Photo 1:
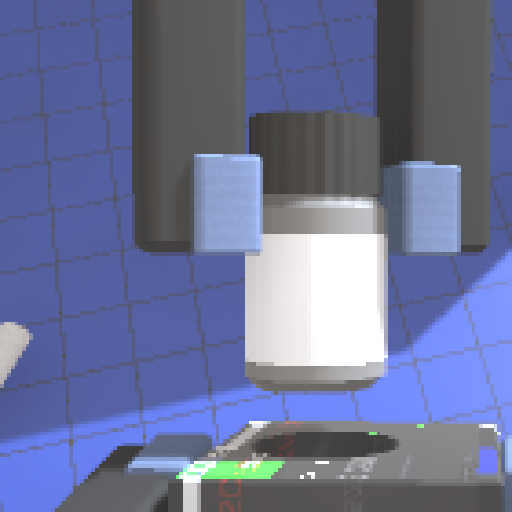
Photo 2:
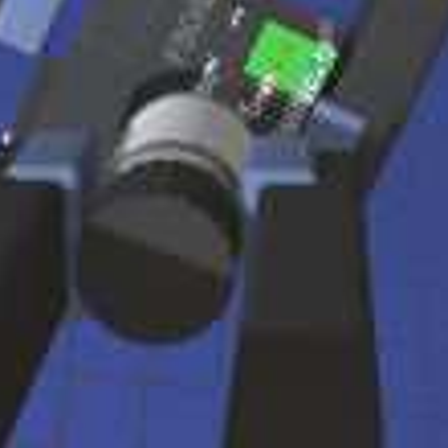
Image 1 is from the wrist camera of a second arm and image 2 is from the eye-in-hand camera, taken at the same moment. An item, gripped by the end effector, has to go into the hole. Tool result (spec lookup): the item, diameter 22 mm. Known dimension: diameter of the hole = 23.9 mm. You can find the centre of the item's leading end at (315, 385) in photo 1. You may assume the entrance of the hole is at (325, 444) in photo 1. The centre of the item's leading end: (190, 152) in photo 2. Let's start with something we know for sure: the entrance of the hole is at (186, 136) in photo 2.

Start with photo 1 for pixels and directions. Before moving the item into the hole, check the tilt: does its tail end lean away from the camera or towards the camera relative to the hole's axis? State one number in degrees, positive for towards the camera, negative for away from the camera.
0.0
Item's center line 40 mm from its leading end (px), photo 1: (316, 132)
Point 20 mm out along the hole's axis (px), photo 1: (325, 319)
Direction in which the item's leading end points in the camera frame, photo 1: [-0.01, 1.00, 0.04]
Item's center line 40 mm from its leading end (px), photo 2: (155, 264)
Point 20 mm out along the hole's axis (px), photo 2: (171, 181)
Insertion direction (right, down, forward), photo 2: [0.04, -0.22, 0.97]
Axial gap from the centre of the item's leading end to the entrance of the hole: 9.6 mm
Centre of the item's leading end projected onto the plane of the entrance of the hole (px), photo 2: (197, 132)
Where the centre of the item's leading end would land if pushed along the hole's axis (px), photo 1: (315, 445)
